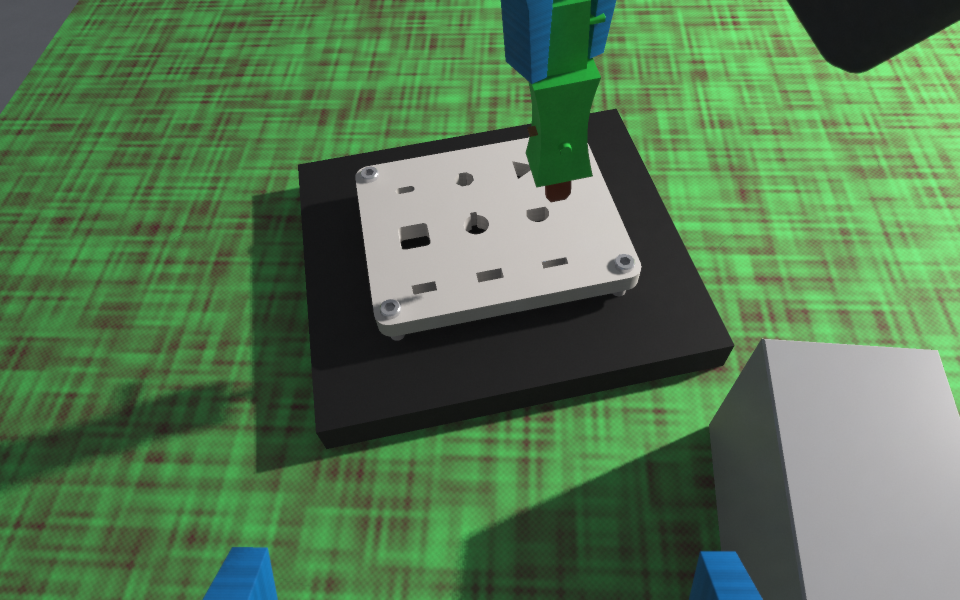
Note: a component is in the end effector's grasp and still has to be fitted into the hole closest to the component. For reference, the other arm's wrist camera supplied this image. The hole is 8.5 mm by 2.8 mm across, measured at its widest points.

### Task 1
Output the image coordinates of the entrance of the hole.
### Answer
(554, 262)
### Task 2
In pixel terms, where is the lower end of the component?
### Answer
(557, 199)
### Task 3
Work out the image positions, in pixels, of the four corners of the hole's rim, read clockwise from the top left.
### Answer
(541, 261), (565, 257), (568, 263), (543, 268)
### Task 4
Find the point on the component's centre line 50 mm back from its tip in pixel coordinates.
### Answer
(560, 58)
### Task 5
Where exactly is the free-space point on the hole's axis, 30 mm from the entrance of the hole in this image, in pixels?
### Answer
(559, 201)
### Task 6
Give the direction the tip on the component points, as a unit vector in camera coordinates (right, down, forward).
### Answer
[0.09, 0.53, 0.84]
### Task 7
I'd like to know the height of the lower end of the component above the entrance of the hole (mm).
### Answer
29.2 mm
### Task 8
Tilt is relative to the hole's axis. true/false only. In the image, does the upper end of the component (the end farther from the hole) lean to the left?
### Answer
true
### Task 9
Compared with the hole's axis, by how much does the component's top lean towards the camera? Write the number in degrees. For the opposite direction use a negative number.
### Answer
2
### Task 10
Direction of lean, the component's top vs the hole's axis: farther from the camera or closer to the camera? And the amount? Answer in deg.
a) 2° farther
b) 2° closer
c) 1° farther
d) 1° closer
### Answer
b
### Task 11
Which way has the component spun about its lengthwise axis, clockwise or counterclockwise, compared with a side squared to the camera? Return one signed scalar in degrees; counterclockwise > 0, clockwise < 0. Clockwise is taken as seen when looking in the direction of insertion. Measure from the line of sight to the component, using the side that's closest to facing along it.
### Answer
15
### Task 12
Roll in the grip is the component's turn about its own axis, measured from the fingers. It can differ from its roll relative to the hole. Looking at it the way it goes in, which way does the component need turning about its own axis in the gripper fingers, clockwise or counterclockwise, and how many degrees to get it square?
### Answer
23° counterclockwise
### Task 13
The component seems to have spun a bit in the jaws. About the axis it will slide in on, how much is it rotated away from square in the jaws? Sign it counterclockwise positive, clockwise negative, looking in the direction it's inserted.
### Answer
-23°
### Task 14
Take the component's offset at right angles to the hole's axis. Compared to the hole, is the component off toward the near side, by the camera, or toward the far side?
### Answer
Toward the far side, 1.4 mm.
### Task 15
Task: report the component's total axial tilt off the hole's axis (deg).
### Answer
3°
